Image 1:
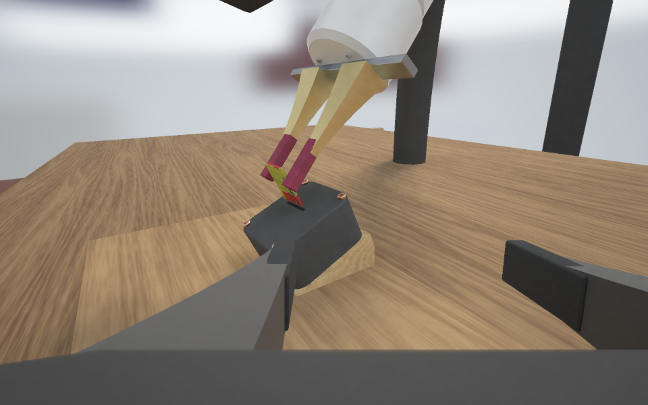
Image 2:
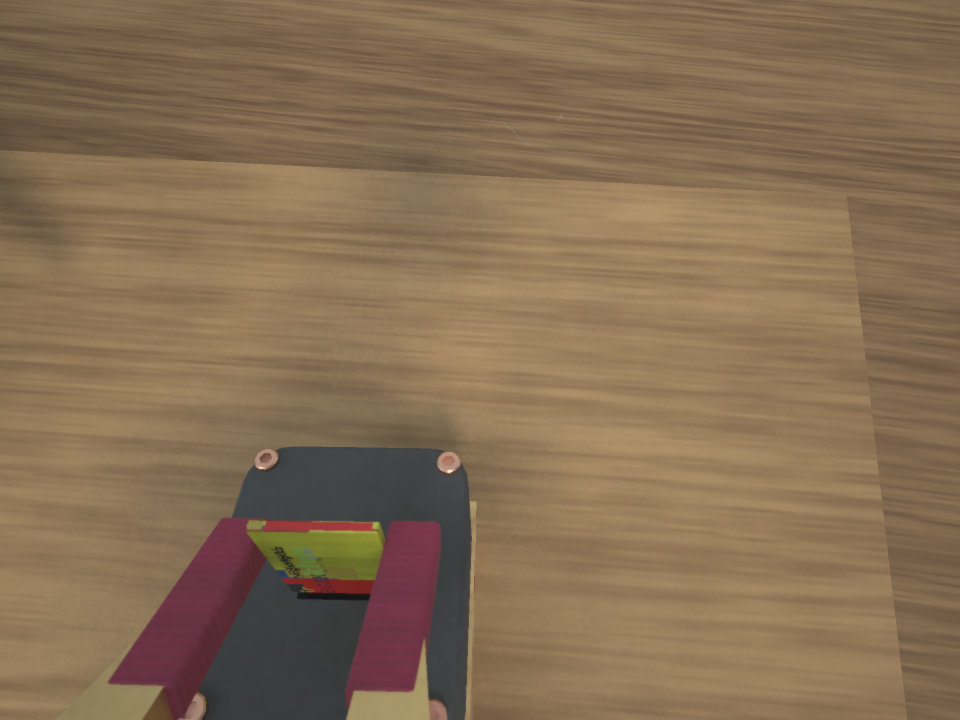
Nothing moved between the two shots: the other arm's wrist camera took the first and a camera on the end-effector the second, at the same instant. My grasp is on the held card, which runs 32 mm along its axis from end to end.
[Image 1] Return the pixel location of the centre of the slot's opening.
(295, 206)
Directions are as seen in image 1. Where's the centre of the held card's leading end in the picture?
(293, 201)
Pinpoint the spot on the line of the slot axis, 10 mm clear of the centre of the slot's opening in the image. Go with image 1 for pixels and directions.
(290, 195)
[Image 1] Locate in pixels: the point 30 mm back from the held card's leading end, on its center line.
(274, 167)
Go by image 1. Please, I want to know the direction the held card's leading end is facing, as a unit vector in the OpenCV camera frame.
[0.38, 0.77, 0.52]
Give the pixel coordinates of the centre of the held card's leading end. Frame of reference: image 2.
(347, 588)
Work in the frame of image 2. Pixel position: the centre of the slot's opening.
(350, 594)
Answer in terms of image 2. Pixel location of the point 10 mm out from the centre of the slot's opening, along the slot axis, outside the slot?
(341, 580)
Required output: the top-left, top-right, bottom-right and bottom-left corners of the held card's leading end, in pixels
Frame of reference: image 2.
(295, 582), (401, 585), (399, 594), (292, 592)
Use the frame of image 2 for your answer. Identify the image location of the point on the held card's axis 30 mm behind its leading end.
(315, 530)
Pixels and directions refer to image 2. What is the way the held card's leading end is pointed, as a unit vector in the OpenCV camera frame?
[0.02, 0.66, 0.75]
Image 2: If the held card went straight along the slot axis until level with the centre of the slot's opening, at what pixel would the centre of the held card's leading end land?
(350, 594)
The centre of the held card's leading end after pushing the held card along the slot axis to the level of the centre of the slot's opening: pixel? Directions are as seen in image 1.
(295, 205)
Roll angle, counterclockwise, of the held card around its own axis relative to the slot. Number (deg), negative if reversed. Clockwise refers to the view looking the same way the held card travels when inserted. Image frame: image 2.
0
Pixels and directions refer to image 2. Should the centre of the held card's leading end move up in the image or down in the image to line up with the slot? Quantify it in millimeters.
0.0 mm
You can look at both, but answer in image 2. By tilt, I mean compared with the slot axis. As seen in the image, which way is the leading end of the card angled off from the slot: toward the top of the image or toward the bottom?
bottom
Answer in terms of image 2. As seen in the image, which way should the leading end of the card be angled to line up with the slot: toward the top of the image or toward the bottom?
top
